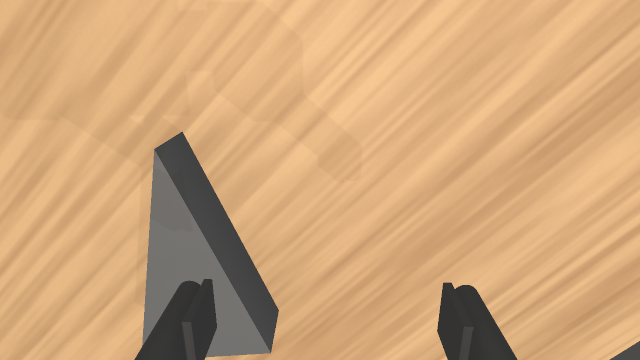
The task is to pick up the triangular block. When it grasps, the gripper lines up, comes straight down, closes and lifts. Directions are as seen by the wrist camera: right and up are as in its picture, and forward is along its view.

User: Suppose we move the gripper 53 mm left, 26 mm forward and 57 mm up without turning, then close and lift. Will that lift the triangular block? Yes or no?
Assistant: No

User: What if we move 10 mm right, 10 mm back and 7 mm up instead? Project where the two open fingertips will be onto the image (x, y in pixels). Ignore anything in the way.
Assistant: (244, 287) and (492, 290)

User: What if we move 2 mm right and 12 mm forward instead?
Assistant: (231, 290) and (432, 293)

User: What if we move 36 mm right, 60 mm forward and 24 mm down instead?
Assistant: (338, 314) and (482, 317)
